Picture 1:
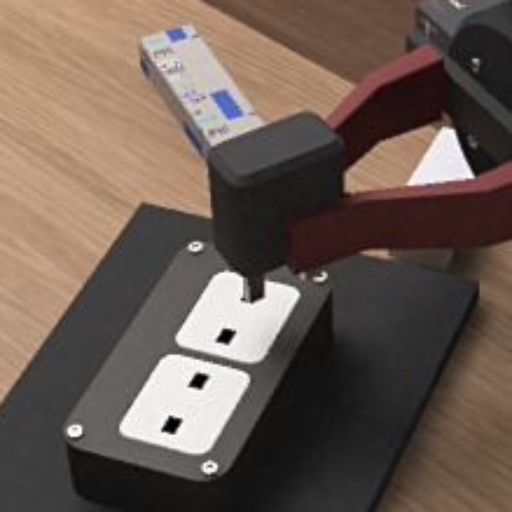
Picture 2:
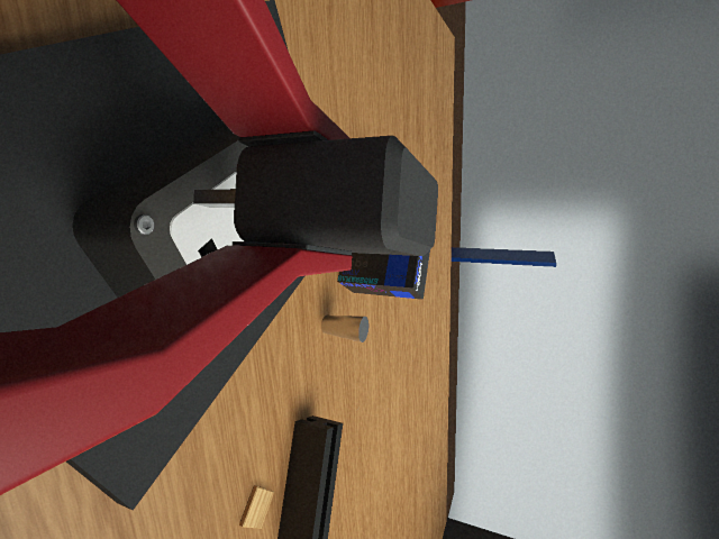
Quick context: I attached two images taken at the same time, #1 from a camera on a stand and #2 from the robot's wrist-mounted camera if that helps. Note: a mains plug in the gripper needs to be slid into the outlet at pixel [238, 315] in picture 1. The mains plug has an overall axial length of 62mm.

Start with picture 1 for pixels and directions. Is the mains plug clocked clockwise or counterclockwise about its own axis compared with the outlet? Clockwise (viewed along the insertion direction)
Clockwise
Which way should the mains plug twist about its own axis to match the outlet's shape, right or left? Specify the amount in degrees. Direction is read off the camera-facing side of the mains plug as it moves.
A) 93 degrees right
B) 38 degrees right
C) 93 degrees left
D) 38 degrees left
B
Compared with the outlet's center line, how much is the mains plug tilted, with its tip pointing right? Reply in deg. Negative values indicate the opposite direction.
0
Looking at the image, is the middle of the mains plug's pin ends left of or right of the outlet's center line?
Right
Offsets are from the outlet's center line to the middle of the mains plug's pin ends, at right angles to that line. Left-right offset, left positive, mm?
-16 mm
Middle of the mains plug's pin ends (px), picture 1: (282, 287)
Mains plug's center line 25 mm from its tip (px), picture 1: (279, 231)
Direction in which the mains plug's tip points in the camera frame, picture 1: [0.02, 0.72, 0.70]
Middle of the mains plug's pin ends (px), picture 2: (227, 205)
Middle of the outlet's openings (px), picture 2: (227, 233)
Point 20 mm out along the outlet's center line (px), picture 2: (273, 234)
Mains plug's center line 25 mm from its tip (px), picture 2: (295, 205)
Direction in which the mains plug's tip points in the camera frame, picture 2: [-0.92, -0.06, 0.40]
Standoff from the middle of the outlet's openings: 12 mm
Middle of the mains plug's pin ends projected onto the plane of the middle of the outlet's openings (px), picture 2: (198, 205)
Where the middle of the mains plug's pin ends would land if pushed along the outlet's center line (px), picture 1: (284, 313)
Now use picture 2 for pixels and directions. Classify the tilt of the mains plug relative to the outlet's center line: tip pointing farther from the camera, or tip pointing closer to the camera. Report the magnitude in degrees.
0 degrees
